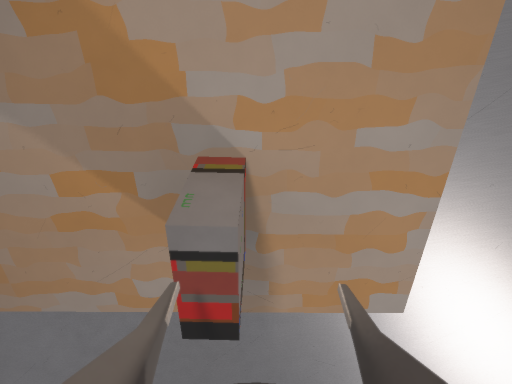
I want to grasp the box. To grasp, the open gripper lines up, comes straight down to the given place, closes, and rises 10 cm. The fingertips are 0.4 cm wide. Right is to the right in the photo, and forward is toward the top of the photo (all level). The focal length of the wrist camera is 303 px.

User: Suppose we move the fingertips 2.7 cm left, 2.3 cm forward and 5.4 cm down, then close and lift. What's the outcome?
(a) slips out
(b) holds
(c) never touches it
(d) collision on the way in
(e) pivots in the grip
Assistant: b

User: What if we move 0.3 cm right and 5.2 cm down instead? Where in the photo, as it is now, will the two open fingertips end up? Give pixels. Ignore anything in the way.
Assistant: [204, 220] and [323, 222]

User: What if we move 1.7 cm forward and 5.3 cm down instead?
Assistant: [197, 196] and [321, 197]

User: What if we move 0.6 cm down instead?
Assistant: [182, 274] and [335, 276]

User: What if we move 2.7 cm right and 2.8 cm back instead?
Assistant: [240, 325] and [385, 327]

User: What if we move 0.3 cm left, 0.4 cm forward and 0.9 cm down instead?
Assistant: [176, 264] and [328, 266]

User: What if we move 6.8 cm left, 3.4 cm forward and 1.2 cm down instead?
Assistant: [24, 207] and [187, 208]

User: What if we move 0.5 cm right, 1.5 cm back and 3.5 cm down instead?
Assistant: [205, 258] and [330, 260]
